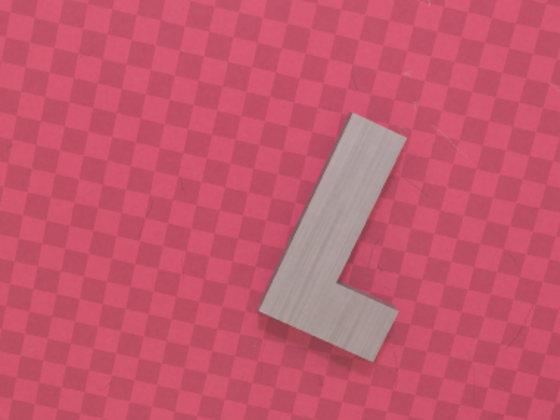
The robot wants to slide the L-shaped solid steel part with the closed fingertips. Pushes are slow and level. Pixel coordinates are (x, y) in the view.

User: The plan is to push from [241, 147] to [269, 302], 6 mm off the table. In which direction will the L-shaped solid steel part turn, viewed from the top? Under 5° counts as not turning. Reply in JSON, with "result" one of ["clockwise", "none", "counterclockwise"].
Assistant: {"result": "counterclockwise"}
